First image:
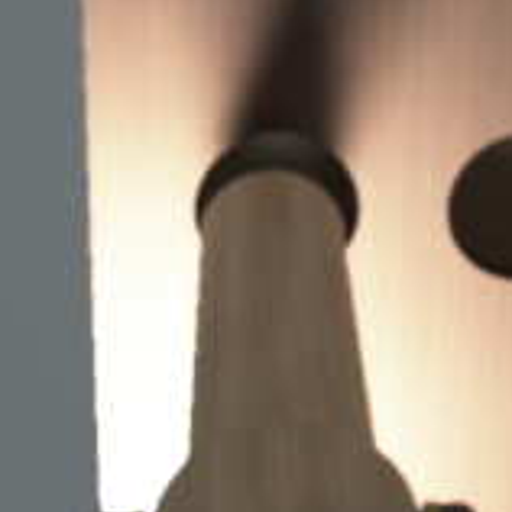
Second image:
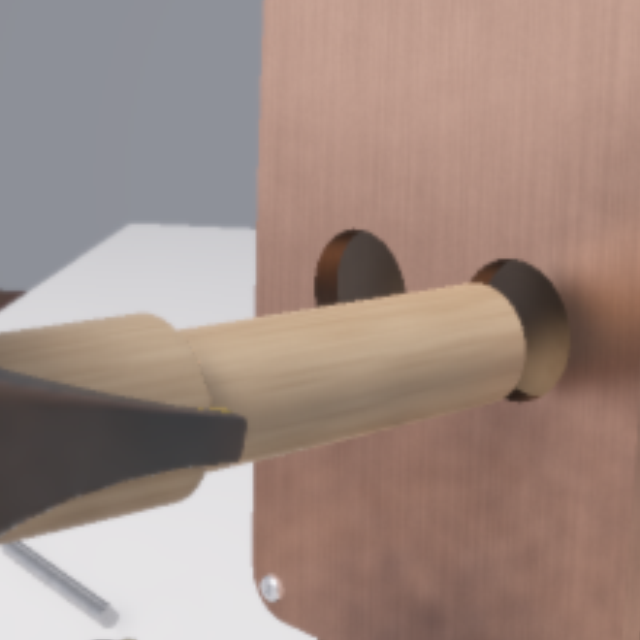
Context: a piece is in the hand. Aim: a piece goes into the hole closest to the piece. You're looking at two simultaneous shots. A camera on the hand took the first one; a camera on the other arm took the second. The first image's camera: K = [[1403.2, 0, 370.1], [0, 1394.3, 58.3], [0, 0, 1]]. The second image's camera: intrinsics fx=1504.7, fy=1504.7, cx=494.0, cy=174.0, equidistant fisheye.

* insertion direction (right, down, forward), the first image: [-0.09, -0.32, 0.94]
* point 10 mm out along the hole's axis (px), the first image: (279, 250)
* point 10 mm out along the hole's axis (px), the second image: (461, 341)
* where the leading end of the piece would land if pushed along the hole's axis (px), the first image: (270, 207)
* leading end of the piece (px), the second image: (478, 343)
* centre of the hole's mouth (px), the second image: (512, 330)
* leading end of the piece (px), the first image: (271, 236)
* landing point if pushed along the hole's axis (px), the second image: (517, 335)
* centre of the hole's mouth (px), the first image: (277, 210)
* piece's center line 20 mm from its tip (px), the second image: (365, 366)
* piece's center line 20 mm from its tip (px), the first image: (276, 328)

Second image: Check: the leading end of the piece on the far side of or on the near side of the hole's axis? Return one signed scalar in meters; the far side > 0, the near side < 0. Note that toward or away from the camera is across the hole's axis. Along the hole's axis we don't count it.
-0.001

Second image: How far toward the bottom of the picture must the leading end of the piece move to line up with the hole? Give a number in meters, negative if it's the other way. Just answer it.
-0.001

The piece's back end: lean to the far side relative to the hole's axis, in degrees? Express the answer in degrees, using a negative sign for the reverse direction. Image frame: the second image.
0
